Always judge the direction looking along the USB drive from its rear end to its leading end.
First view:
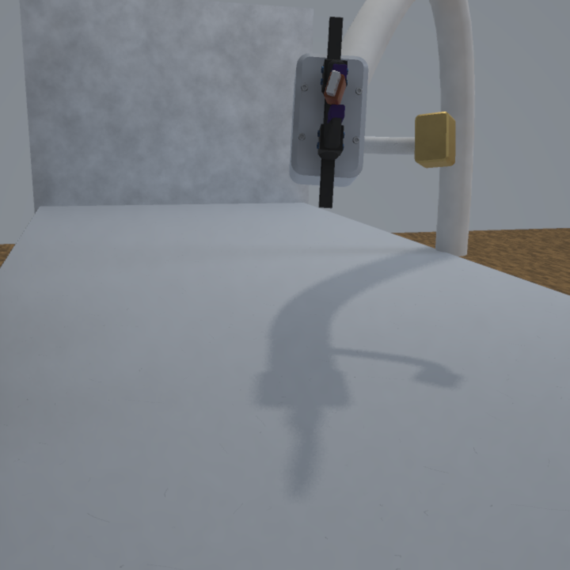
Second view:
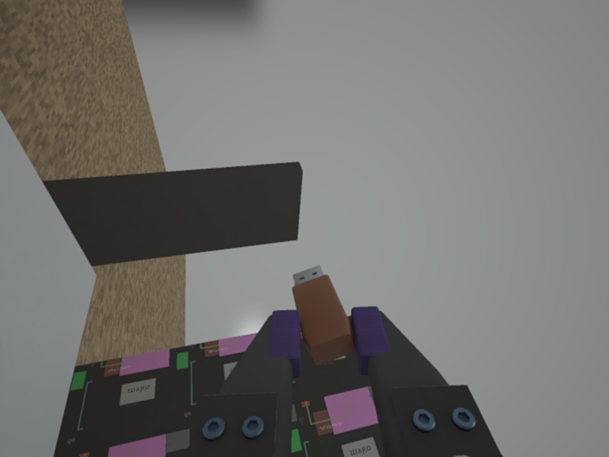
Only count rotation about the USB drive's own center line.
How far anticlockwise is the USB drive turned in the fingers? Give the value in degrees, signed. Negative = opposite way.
+15

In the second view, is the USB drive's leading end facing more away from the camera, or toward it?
away

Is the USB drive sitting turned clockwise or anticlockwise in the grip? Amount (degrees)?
anticlockwise, 15°
